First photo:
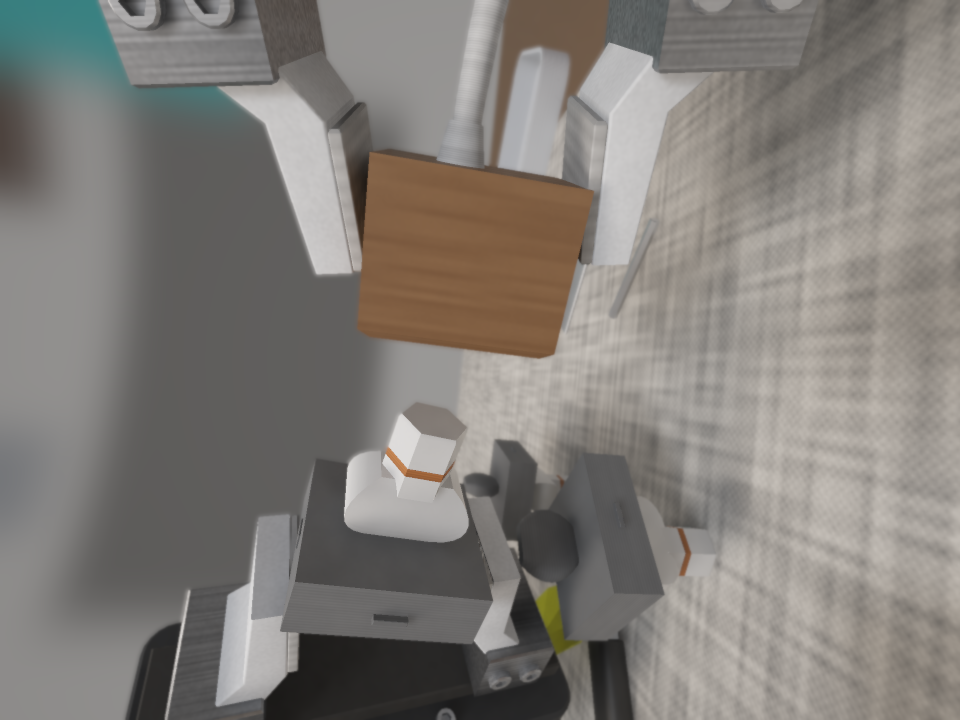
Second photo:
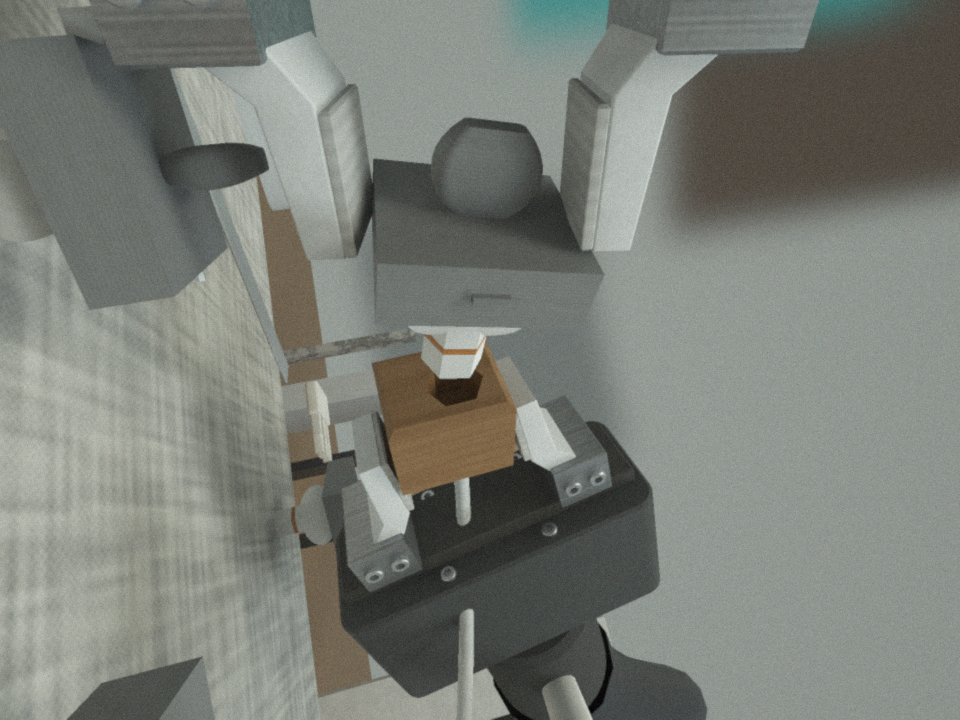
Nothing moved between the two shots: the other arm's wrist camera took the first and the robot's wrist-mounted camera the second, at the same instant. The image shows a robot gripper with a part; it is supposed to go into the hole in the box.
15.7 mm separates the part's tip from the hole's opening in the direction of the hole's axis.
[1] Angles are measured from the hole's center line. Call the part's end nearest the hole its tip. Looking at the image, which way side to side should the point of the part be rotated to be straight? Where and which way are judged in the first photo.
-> Left

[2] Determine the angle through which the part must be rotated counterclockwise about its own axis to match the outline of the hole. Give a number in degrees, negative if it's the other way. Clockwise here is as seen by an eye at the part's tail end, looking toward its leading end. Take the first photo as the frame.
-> 8

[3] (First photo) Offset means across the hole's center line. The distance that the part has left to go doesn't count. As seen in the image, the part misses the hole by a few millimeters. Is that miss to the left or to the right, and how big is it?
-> To the right, 2 mm

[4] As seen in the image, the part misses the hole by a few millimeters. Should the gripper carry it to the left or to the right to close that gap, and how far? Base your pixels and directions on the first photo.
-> To the left, 2 mm

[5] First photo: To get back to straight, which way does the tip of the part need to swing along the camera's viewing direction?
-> Toward the camera

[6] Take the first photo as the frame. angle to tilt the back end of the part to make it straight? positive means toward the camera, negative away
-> -2°

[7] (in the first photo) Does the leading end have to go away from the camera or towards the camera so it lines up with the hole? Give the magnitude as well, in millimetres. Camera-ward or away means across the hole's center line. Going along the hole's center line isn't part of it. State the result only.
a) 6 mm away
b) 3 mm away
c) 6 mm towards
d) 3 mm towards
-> a

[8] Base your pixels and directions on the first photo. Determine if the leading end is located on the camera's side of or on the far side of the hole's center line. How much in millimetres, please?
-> Camera's side, 6 mm
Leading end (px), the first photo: [435, 420]
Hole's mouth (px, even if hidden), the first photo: [438, 325]
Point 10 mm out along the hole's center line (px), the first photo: [431, 375]
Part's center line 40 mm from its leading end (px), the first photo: [374, 580]
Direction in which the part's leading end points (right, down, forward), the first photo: [0.35, -0.87, -0.35]
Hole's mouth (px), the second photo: [454, 382]
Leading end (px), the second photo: [451, 359]
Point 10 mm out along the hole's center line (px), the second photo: [452, 355]
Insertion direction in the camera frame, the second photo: [0.01, 0.68, 0.73]
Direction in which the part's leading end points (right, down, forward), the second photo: [-0.17, 0.70, 0.70]
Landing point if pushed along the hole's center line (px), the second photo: [454, 404]
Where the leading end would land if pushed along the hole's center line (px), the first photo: [447, 340]

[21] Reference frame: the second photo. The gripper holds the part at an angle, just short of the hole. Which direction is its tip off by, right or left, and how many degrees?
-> Left, 11 degrees

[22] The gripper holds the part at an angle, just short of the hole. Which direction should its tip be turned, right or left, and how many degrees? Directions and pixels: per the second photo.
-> Right, 11 degrees
